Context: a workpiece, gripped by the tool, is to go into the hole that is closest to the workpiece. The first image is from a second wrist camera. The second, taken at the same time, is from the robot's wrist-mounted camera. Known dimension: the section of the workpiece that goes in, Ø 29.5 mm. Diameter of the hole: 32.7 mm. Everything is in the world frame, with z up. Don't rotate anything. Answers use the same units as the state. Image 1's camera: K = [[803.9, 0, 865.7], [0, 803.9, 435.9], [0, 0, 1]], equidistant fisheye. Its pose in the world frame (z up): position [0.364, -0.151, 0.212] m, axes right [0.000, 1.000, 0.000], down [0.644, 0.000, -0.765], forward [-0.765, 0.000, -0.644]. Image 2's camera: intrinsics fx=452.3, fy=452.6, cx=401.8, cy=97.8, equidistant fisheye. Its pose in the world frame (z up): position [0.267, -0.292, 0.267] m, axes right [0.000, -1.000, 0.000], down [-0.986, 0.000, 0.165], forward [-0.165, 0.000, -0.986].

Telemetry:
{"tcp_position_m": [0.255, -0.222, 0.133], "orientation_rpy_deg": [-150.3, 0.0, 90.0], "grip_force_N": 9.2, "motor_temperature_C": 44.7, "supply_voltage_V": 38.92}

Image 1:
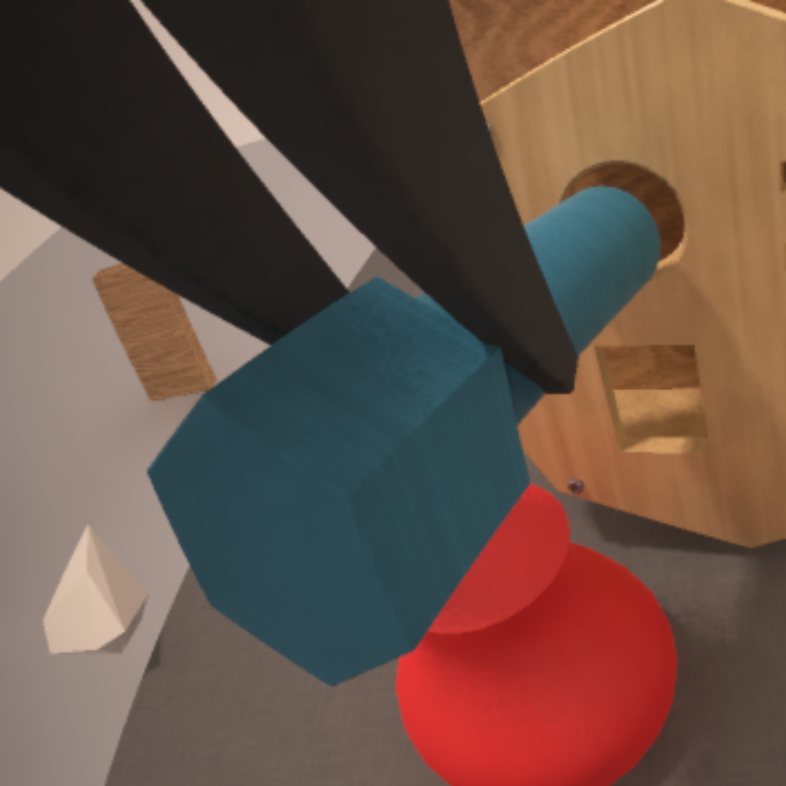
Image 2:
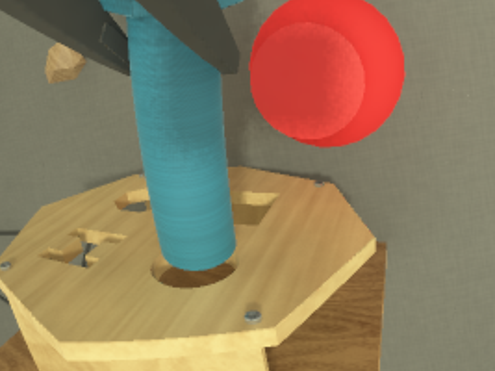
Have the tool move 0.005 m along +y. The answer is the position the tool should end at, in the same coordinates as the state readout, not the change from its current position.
[0.255, -0.217, 0.133]
